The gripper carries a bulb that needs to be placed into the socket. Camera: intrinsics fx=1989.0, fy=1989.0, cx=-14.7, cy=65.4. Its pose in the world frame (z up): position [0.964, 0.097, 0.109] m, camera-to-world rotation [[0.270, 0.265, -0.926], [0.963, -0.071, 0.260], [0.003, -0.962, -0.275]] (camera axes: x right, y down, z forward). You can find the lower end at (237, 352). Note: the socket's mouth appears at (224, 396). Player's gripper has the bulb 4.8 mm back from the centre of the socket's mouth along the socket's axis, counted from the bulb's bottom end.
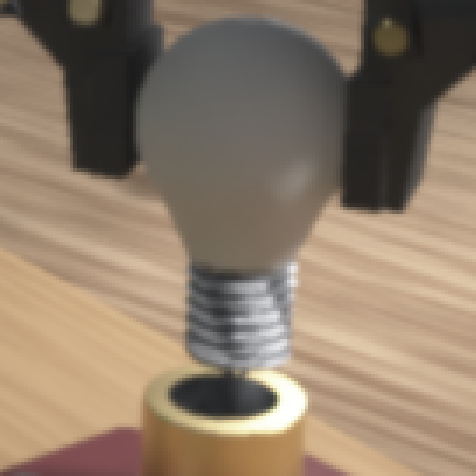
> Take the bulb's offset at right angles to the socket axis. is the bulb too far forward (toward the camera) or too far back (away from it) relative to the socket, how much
too far back, 5.9 mm

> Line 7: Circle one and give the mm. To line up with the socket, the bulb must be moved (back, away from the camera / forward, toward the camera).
Forward, toward the camera, 5.9 mm

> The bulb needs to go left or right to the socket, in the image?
Left

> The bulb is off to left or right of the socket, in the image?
Right

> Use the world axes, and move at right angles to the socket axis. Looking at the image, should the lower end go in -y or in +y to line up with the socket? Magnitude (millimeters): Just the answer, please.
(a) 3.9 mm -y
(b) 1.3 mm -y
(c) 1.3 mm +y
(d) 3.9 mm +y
a

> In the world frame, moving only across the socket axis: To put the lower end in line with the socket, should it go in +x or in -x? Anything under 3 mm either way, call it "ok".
+x

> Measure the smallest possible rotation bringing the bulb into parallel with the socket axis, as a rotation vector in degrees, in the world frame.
[0, 0, 0]

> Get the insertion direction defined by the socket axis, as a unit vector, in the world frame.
[0.00, 0.00, -1.00]

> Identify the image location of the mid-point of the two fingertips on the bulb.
(246, 174)

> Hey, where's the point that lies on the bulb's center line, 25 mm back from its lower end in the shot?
(243, 200)

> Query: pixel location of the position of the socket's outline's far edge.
(225, 372)

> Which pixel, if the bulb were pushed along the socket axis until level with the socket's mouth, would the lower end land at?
(235, 381)
